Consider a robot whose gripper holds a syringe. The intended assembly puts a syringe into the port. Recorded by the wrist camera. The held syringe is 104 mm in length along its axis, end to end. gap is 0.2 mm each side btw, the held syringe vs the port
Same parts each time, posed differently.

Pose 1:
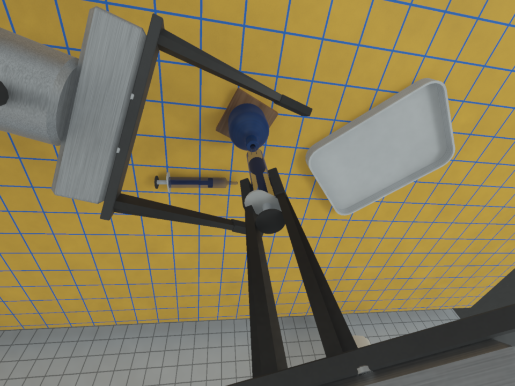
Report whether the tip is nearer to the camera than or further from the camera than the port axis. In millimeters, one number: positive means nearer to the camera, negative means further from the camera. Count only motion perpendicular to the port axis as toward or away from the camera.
2.8
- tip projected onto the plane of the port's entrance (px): x=251, y=144
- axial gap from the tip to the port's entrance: 8.3 mm

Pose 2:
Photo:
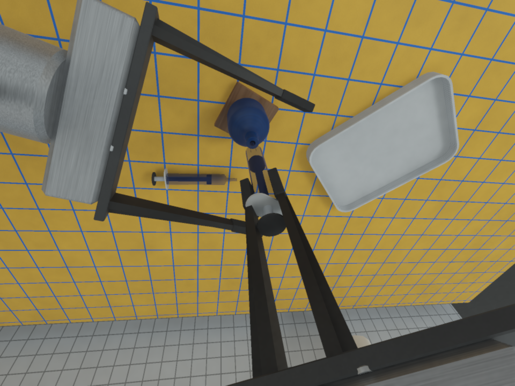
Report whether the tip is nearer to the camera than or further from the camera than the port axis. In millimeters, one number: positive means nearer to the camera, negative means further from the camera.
1.1
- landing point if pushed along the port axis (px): x=251, y=142
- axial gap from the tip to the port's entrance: 3.0 mm
